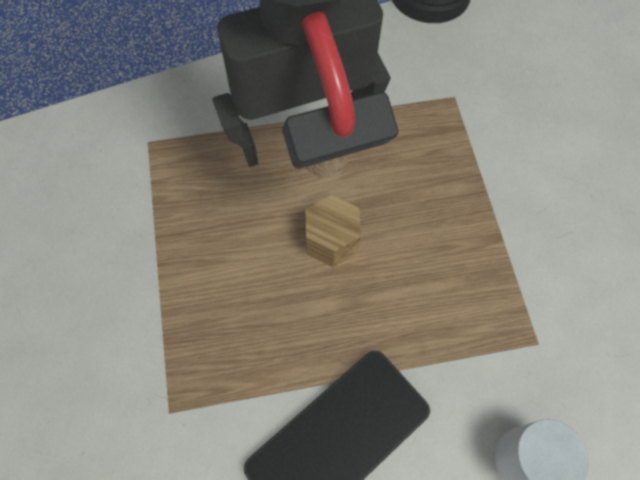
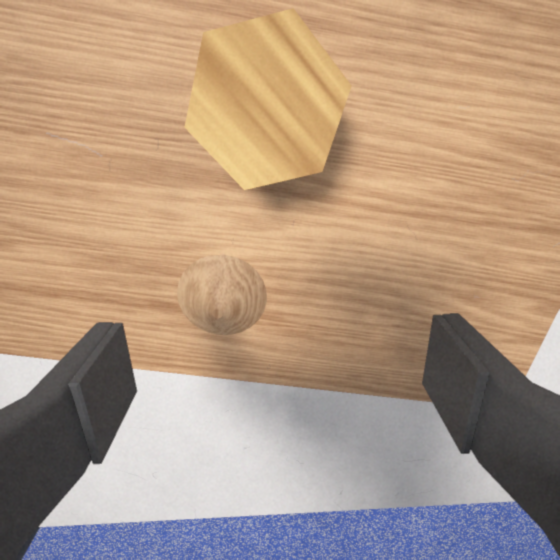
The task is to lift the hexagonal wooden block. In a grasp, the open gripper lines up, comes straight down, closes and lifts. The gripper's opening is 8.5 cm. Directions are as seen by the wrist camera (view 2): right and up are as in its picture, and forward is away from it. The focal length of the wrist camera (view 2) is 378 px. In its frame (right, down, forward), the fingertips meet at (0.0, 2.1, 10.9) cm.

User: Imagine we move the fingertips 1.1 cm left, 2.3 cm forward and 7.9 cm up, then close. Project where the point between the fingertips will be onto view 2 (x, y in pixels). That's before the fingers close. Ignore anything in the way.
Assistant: (247, 115)

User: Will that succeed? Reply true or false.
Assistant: true

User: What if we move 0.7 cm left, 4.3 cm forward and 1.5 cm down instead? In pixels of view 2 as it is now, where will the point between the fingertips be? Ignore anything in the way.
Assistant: (262, 369)

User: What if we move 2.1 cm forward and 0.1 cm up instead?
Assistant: (279, 340)

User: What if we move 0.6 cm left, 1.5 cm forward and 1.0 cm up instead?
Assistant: (260, 315)

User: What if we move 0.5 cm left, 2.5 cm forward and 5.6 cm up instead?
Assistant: (266, 182)
